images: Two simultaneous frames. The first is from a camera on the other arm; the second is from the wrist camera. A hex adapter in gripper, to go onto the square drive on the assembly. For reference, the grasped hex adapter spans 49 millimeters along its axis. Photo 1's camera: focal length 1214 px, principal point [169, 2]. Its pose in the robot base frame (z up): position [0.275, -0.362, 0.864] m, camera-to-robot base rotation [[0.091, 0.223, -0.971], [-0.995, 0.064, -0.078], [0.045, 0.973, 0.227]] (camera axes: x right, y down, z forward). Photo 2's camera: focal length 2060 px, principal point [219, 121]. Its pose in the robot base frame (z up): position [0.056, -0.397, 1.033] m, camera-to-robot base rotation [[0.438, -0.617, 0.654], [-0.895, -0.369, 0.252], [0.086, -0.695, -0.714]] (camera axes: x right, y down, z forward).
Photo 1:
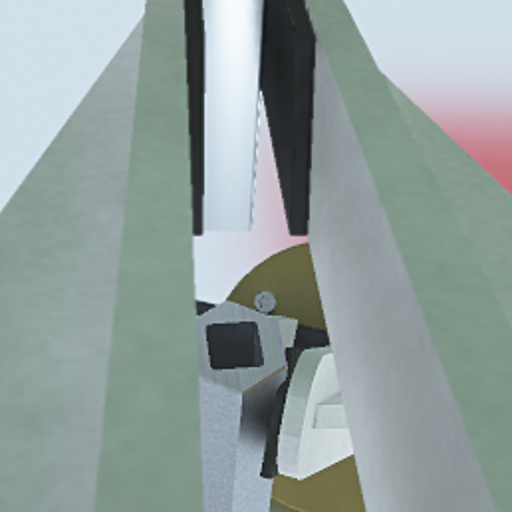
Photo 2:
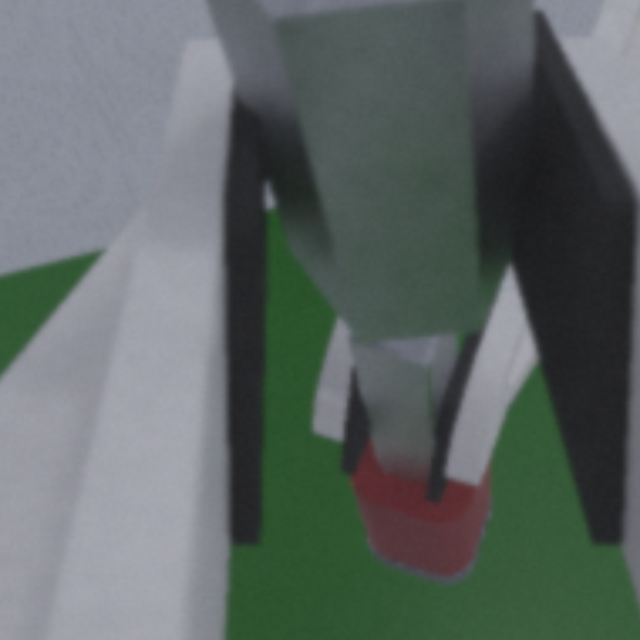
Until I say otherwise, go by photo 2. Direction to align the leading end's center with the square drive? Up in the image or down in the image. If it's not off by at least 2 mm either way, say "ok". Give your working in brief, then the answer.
Leading end at [409, 239], square drive at [400, 311]
Gap along the axis ≈ 28.2 mm
Pushed straight on, it lands at [421, 354]
Its miss has a component of 43.1 px down in the image
Scale that way ≈ 13.36 px/mm
Offset = 43.1 / 13.36 = 3.2 mm
Answer: Up

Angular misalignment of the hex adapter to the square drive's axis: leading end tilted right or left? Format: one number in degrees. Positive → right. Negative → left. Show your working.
Leading end at [409, 239]
30 mm back along its center line: [379, 46]
If it were straight, that would be at [388, 47]
The difference has a component of 8.6 px left
At about 21.69 px/mm, that's 8.6 / 21.69 = 0.4 mm
Its tail end leans asin(0.4 / 30) = 1° that way, so its leading end points right
Answer: 1

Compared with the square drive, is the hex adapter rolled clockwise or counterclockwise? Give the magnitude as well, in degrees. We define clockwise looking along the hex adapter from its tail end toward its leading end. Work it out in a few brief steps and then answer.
Across its leading end, its midline runs from [315, 201] to [505, 278]
Matched to the square drive, that would run from [312, 209] to [508, 269]
So it's rolled about 6° clockwise
Answer: 6° clockwise
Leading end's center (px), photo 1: [234, 345]
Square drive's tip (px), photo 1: [221, 211]
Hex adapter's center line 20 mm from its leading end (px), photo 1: [227, 431]
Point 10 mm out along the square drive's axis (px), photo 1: [219, 269]
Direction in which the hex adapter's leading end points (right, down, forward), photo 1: [0.01, -0.77, -0.64]
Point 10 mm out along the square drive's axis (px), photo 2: [395, 273]
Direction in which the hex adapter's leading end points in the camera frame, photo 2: [0.13, 0.35, 0.93]
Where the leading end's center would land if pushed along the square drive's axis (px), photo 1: [243, 193]
